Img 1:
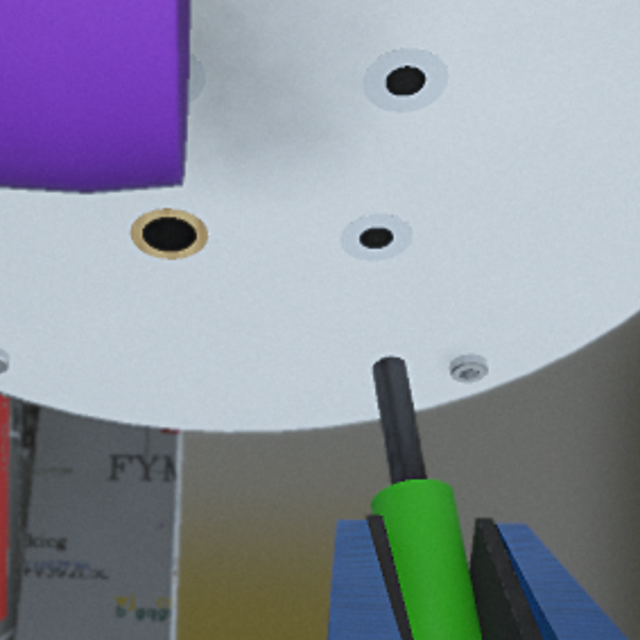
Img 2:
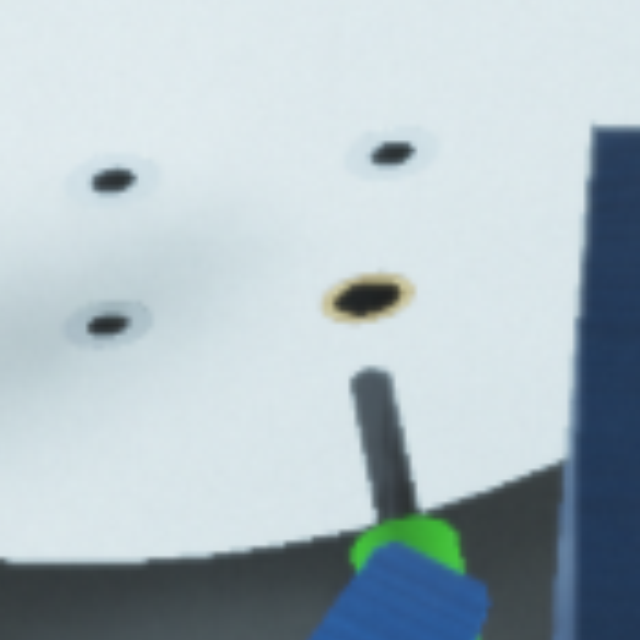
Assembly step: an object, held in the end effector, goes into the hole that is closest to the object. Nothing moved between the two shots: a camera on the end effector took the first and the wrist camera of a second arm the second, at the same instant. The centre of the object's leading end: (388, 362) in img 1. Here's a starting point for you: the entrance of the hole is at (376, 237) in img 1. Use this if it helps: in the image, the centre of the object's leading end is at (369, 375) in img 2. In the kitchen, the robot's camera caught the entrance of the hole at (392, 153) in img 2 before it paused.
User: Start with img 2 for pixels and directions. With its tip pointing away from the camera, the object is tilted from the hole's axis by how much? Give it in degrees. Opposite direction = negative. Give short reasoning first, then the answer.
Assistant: If it were straight, the object would be seen about 62° from end-on
It's seen about 56° from end-on
Its rear end leans 62 - 56 = 6° towards the camera, so its tip points away from the camera
So: 6
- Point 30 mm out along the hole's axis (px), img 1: (386, 441)
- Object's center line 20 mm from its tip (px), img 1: (415, 515)
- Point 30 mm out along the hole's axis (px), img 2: (451, 434)
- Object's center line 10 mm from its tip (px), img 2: (388, 468)
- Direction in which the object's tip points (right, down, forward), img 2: [-0.14, -0.76, 0.63]
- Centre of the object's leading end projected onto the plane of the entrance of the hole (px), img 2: (327, 161)
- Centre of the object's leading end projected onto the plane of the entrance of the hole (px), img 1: (380, 205)

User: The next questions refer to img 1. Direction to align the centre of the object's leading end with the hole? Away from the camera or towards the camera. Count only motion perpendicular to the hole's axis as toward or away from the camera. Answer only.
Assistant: Away

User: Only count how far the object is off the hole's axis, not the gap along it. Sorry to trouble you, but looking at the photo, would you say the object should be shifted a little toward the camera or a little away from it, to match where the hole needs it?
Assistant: away
